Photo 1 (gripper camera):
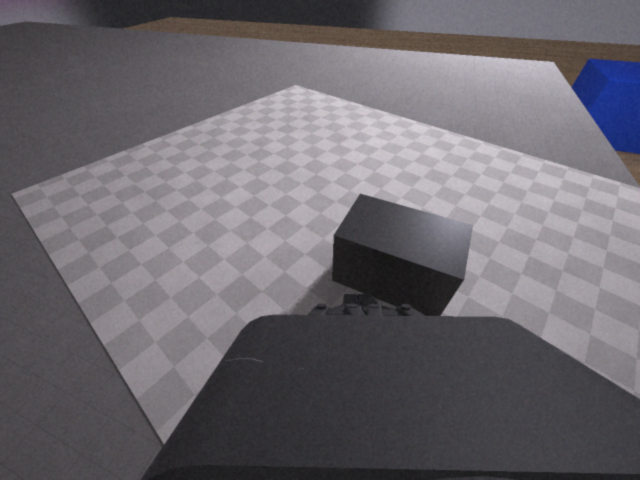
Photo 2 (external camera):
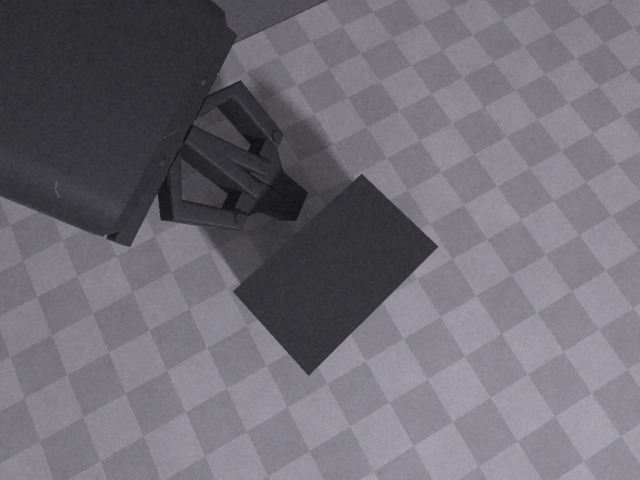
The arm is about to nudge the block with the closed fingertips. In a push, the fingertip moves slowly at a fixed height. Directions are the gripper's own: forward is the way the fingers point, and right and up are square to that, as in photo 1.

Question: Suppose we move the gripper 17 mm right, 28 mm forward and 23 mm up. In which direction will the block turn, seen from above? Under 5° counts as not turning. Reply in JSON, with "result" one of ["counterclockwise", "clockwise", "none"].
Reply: {"result": "clockwise"}

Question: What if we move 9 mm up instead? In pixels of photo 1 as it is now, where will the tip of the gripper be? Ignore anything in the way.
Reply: (357, 291)

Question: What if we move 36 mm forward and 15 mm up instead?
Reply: (351, 267)

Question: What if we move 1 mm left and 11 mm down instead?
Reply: (354, 324)

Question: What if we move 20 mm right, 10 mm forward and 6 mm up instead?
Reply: (388, 292)
